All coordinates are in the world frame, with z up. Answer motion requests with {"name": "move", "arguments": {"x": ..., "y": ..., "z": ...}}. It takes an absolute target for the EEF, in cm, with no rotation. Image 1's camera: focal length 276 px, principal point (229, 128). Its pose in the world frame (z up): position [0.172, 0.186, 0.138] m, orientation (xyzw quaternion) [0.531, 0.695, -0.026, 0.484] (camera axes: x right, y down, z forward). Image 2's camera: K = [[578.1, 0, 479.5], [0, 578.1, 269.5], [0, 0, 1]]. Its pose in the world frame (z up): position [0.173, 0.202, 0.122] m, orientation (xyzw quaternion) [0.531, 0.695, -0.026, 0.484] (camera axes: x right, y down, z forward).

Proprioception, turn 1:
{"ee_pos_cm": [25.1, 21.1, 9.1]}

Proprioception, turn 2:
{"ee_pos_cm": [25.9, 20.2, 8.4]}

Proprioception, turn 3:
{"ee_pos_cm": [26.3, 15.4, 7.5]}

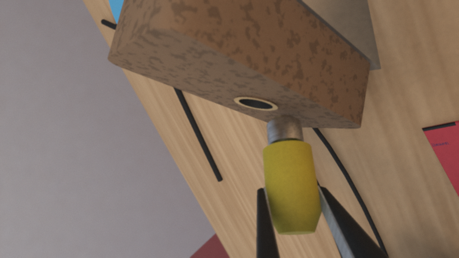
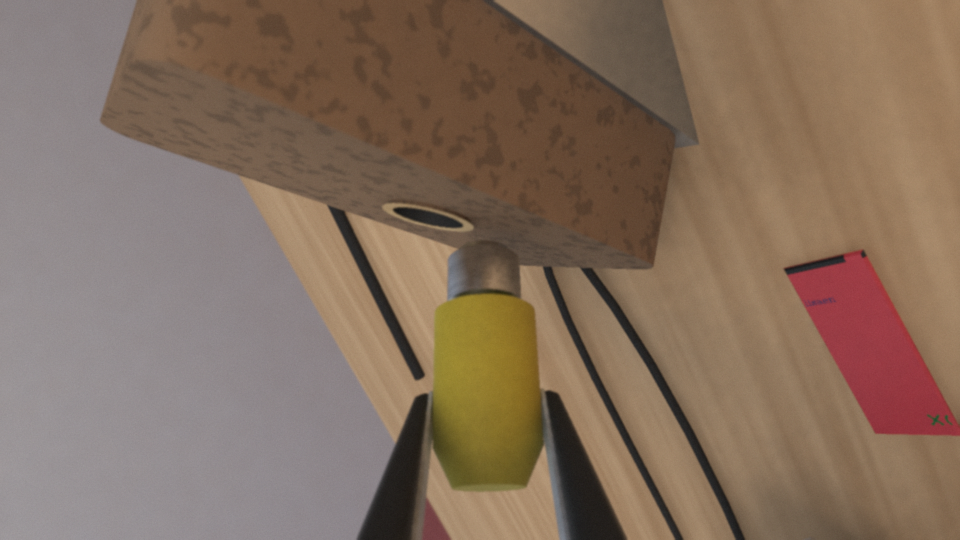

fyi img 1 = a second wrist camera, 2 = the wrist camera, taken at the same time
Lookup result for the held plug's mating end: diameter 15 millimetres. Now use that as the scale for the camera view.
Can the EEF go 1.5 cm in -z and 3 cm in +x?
{"name": "move", "arguments": {"x": 29.3, "y": 15.4, "z": 6.0}}

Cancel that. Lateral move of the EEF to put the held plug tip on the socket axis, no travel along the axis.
{"name": "move", "arguments": {"x": 26.2, "y": 14.3, "z": 8.2}}
